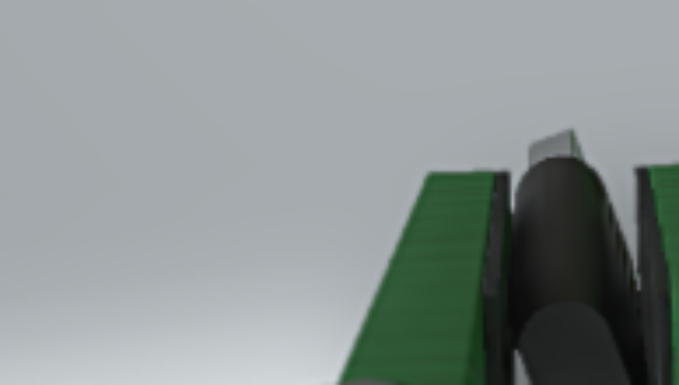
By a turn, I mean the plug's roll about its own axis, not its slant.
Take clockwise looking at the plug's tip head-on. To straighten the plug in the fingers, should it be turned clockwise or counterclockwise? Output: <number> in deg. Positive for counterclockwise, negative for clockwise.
18
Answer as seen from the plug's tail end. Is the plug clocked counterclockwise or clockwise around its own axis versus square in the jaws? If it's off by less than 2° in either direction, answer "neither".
Counterclockwise
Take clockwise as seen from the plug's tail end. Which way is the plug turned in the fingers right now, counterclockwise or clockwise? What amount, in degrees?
Counterclockwise, 18°
